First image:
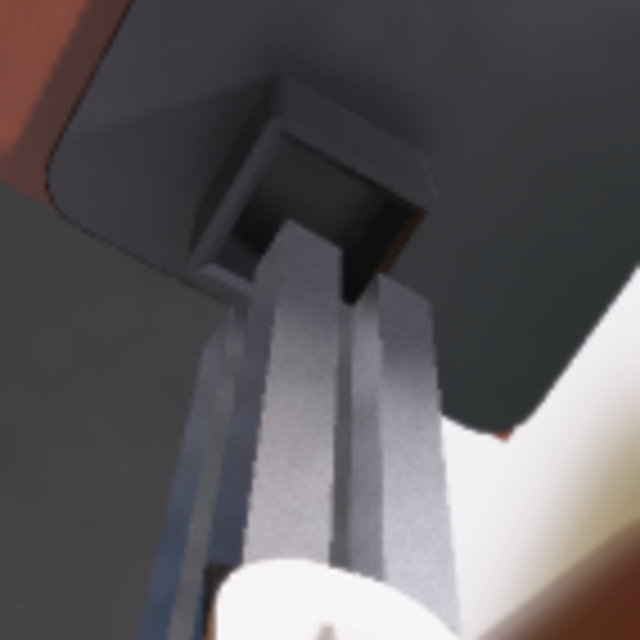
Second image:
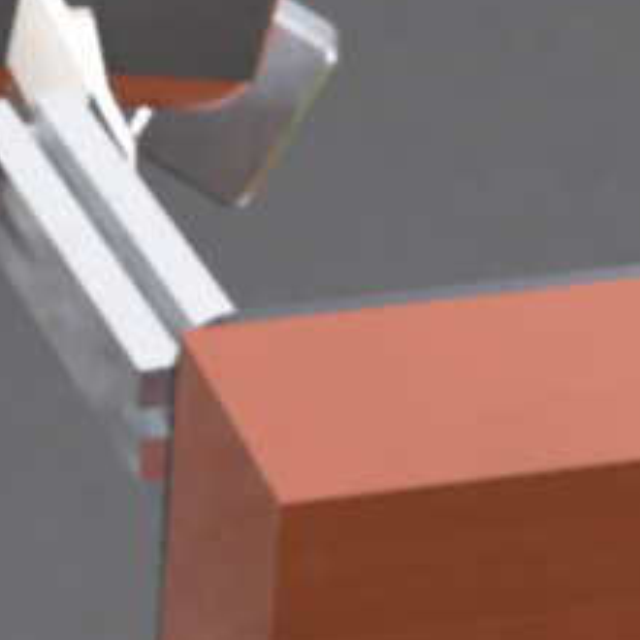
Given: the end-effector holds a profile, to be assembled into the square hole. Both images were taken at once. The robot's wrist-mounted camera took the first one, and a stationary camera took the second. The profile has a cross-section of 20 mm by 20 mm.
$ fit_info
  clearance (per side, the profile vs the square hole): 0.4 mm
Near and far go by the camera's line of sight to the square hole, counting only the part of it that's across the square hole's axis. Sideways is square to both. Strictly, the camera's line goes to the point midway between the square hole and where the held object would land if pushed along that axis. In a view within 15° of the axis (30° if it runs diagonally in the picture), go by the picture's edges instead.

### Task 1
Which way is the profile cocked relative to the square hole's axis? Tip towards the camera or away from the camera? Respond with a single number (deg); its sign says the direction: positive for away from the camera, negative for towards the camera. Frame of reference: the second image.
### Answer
-0.7

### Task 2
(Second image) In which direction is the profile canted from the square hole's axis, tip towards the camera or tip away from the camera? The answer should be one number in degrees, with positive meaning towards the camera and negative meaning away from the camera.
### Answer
+0.7
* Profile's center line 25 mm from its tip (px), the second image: (149, 339)

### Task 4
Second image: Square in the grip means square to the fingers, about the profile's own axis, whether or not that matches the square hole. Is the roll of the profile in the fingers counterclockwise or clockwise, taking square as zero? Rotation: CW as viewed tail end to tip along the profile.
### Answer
Clockwise

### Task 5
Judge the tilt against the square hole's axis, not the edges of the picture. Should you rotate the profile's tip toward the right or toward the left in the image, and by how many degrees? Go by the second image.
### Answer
Toward the left, 2.7°
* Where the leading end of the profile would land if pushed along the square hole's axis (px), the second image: (262, 523)
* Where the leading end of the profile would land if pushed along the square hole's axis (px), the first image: (312, 240)
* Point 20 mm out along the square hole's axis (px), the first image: (314, 293)
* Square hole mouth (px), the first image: (312, 240)
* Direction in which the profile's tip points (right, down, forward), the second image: [0.30, 0.46, -0.84]
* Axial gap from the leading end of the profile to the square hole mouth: 30.5 mm
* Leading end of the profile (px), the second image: (200, 415)
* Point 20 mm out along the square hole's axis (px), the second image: (221, 451)
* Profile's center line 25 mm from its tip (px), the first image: (309, 418)
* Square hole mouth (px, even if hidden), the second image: (262, 523)
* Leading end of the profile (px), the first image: (316, 325)
